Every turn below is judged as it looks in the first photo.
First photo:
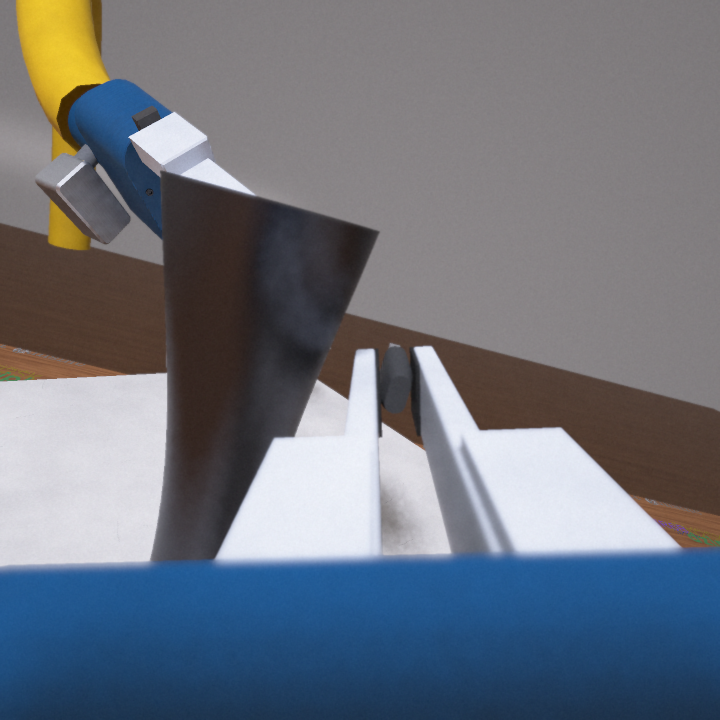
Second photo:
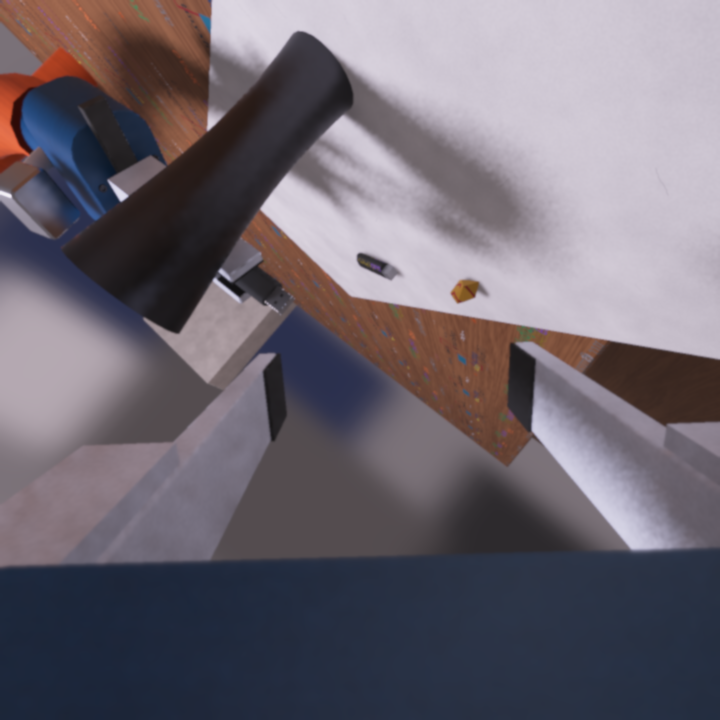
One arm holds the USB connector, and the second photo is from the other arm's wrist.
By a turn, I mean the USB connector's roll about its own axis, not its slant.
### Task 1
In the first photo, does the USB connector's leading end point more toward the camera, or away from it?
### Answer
away

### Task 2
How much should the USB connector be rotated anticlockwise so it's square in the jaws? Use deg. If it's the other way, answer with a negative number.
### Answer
18

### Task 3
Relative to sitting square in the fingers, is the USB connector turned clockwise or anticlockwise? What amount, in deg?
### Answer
clockwise, 18°
